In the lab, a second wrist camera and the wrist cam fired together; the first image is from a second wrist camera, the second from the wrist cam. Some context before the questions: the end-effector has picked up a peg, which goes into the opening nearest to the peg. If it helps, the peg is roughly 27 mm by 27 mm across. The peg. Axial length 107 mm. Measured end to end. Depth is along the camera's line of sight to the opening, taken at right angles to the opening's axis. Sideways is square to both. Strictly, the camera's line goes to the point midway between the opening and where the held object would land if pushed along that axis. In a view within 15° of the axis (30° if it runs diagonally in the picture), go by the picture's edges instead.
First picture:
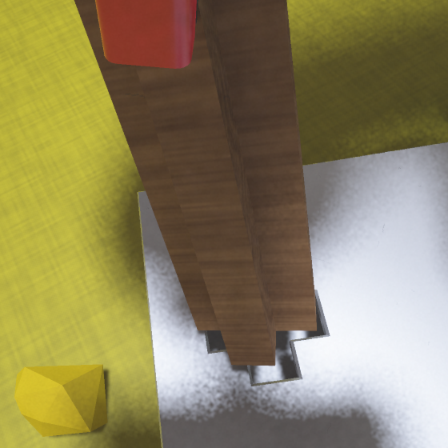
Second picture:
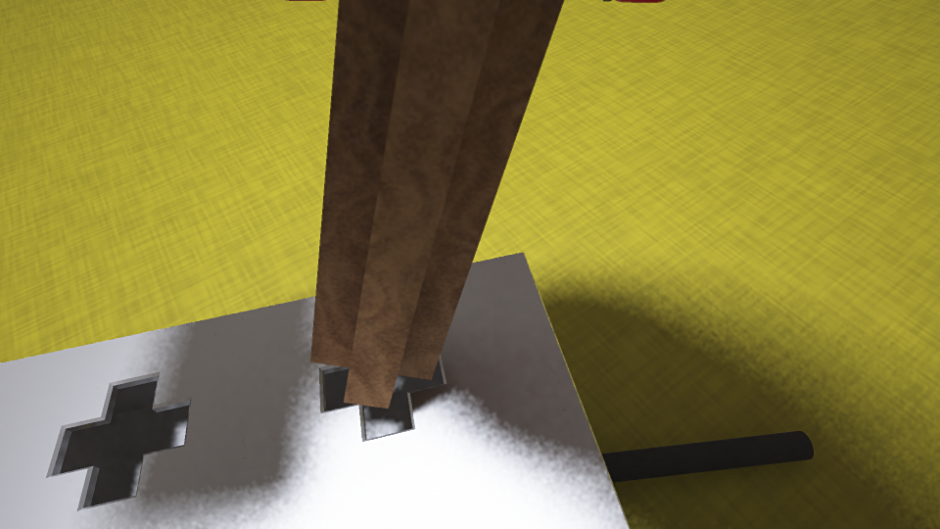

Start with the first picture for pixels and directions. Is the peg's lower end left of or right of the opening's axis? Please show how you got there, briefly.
Bottom at (256, 313), opening at (263, 321)
Gap along the axis ≈ 6.9 mm
Pushed straight in, it lands at (255, 322)
Its miss has a component of 8.3 px left
Scale that way ≈ 4.15 px/mm
Offset = 8.3 / 4.15 = 2.0 mm
Answer: left

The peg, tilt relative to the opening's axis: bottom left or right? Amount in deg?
right, 13°

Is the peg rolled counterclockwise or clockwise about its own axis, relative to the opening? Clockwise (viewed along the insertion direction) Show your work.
Across its bottom, its midline runs from (200, 313) to (316, 313)
Matched to the opening, that would run from (200, 324) to (313, 302)
So it's rolled about 13° clockwise
Answer: clockwise

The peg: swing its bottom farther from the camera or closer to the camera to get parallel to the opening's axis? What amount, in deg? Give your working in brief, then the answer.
Bottom at (256, 313)
50 mm back along its center line: (214, 135)
If it were straight, that would be at (269, 206)
The difference has a component of 75.3 px farther from the camera
At about 5.34 px/mm, that's 75.3 / 5.34 = 14.1 mm
Its rear end leans asin(14.1 / 50) = 16° that way, so its bottom points closer to the camera
Answer: farther, 16°
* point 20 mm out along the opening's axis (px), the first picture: (268, 293)
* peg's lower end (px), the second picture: (374, 354)
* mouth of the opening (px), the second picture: (381, 375)
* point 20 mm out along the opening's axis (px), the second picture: (362, 333)
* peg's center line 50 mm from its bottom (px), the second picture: (414, 170)
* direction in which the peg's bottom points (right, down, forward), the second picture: [-0.25, 0.73, 0.64]
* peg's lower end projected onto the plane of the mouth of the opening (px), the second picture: (380, 367)
